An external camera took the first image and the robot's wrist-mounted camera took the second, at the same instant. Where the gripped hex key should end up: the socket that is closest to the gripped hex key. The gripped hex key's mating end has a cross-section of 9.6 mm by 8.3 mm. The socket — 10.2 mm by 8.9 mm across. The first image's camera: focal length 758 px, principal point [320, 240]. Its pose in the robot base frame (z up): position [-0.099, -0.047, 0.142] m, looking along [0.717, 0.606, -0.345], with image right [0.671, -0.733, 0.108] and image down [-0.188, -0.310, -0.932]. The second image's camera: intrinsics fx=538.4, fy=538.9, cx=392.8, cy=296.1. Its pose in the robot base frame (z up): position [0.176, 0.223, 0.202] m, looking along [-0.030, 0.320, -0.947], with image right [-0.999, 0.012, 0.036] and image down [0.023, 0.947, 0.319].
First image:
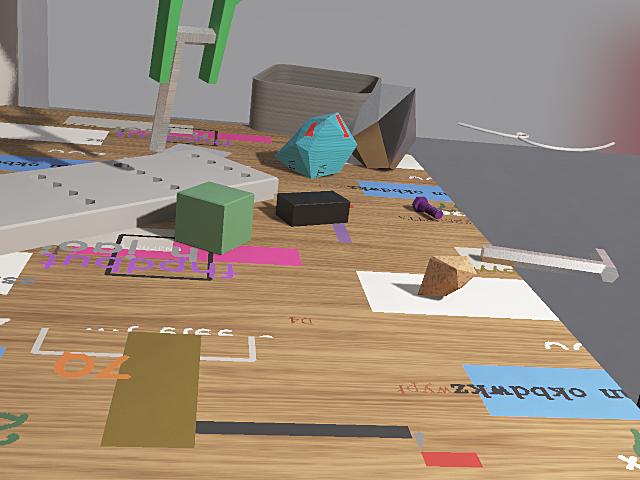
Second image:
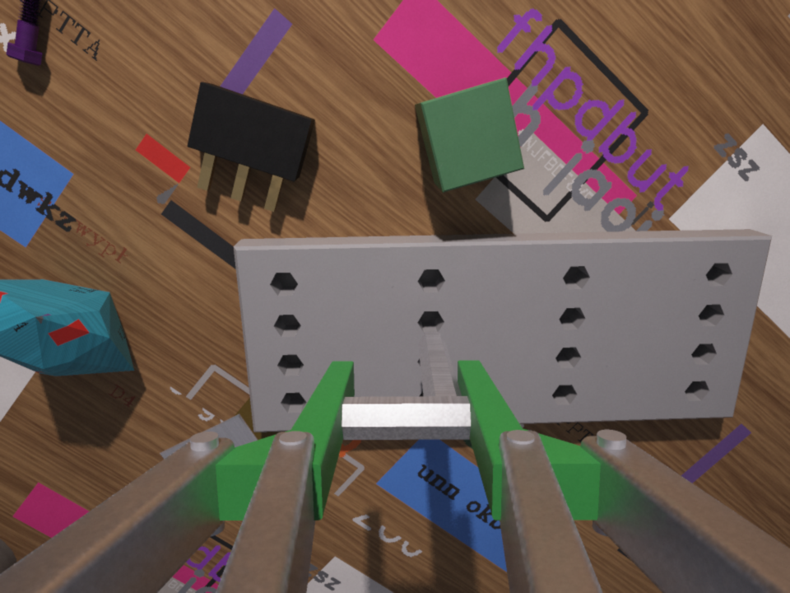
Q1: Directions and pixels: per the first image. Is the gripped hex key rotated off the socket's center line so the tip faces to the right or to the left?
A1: Left
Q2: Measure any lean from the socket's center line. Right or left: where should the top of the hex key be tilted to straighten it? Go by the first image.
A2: left
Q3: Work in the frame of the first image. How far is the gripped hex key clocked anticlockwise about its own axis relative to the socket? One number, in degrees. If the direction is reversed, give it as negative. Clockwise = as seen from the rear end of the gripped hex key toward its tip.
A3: 0
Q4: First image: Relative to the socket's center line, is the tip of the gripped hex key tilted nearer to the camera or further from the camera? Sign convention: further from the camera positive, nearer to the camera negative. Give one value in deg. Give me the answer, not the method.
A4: 5
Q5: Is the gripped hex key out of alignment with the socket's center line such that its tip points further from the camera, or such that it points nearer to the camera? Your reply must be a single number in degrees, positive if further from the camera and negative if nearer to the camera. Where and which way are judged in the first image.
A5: 5
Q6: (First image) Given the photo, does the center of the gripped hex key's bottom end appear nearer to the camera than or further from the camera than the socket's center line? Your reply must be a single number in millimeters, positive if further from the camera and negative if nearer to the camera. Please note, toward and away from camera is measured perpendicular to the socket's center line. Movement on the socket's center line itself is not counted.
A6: 2
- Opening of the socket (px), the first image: [154, 179]
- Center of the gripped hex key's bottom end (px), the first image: [156, 150]
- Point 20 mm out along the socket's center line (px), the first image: [155, 145]
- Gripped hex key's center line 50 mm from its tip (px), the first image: [171, 64]
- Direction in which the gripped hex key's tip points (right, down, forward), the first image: [-0.26, 0.88, 0.40]
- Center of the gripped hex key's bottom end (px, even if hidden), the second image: [431, 342]
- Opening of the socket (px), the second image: [430, 322]
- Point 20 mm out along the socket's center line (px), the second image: [436, 343]
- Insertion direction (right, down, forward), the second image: [-0.04, -0.32, 0.95]
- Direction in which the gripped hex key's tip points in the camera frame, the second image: [0.02, -0.17, 0.99]
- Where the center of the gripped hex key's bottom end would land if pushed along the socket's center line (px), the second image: [427, 324]
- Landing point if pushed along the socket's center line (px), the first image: [155, 178]
